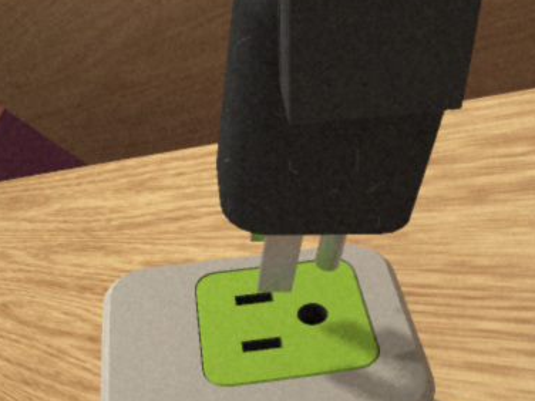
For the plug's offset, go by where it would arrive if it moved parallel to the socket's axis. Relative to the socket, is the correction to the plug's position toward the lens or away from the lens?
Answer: Toward the lens
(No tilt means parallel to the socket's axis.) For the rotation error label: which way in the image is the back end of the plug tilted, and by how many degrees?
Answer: Right, 9.1°
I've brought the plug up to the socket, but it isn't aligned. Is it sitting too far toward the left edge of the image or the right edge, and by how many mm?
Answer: The right edge, 2.9 mm
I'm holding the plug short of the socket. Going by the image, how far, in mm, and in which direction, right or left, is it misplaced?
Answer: 2.9 mm, right
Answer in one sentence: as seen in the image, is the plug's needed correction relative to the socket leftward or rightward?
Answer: Its needed correction is leftward.
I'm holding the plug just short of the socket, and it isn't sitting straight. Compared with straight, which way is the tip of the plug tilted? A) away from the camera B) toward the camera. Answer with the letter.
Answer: A
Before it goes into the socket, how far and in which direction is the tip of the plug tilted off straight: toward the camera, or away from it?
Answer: 5.3° away from the camera
